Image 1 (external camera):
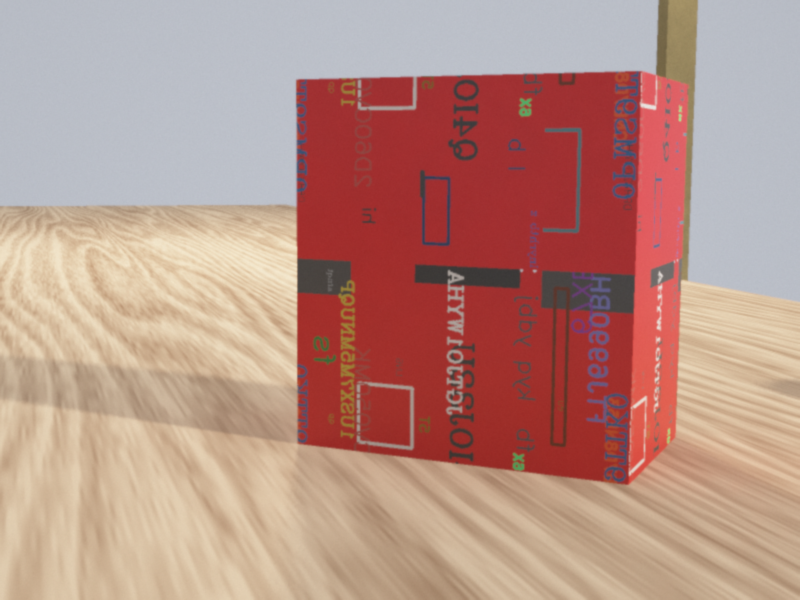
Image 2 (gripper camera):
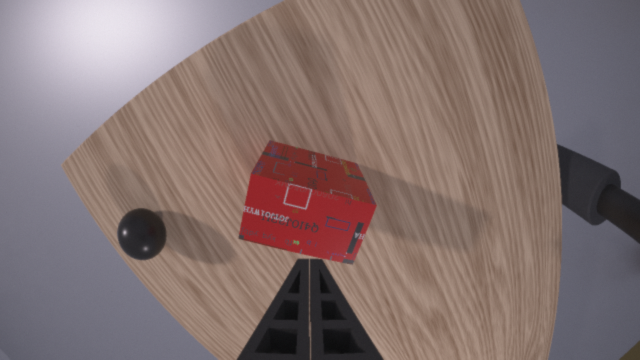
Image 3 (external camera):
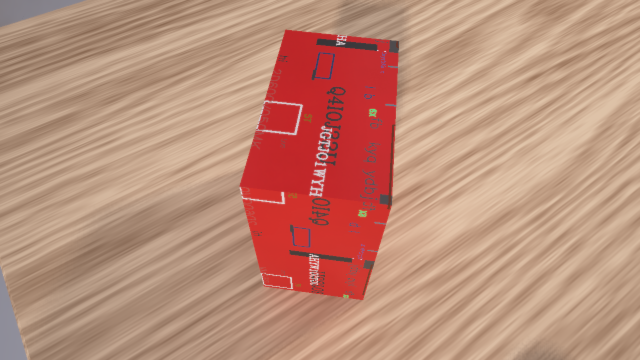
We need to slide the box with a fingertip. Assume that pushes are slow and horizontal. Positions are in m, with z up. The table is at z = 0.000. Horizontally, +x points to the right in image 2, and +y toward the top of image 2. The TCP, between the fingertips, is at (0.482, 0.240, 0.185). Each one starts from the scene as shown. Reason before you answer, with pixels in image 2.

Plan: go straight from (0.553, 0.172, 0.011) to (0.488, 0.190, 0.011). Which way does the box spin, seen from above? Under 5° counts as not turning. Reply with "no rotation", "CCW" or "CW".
Center of mass: (306, 195)
Path: (381, 216) to (317, 200)
Looking along the push, its line passes 0.018 m left of the center of mass.
Pushing on the left turns it clockwise.
Answer: CW

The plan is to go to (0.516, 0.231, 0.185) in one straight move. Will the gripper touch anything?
Path of the gripper's tip: (309, 276) to (396, 289)
Height above the table: 0.185 m to 0.185 m
Nothing is in the way.
Answer: No.

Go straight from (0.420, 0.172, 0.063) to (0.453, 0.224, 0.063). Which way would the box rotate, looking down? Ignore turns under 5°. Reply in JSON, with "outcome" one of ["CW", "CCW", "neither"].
Center of mass: (306, 195)
Path: (239, 246) to (273, 189)
Looking along the push, its line passes 0.028 m left of the center of mass.
Pushing on the left turns it clockwise.
Answer: {"outcome": "CW"}
